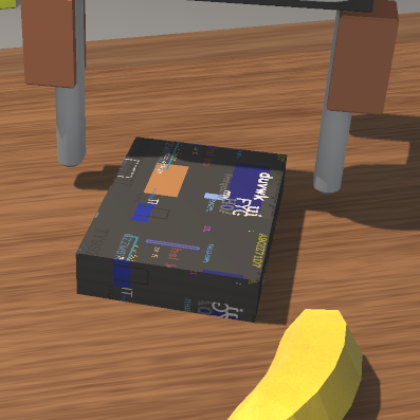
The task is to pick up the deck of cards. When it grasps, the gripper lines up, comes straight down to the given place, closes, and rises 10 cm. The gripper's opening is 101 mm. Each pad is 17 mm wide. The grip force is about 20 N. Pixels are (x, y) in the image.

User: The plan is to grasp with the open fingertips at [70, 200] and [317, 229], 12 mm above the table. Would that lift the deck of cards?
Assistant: Yes
